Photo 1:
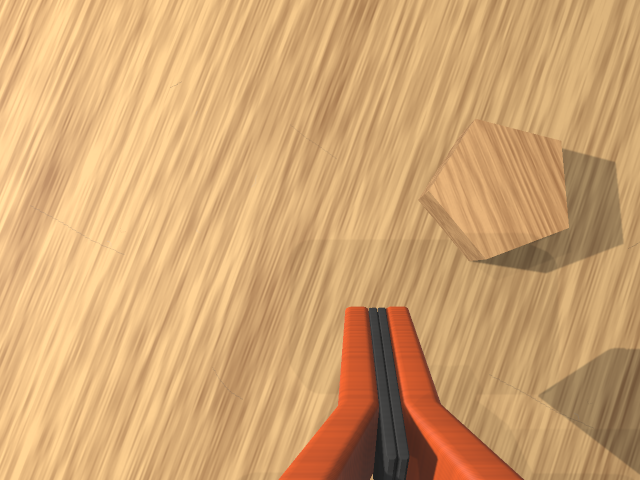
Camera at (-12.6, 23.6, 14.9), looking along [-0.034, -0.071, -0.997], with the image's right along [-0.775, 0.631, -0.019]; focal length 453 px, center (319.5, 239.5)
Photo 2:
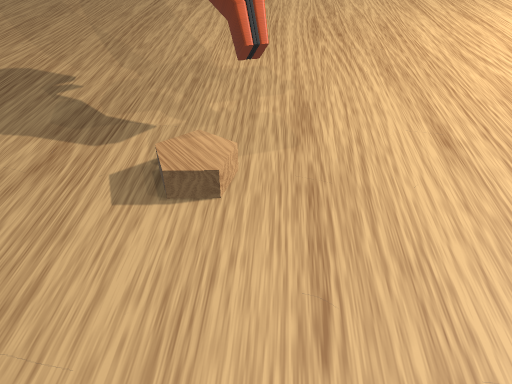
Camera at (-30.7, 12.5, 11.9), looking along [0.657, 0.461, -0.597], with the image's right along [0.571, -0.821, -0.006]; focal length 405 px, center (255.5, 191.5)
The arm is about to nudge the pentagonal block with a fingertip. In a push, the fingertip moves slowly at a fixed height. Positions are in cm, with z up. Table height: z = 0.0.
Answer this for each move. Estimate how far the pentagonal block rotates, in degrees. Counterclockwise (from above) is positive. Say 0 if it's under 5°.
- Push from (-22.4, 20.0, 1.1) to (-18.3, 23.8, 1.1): 18
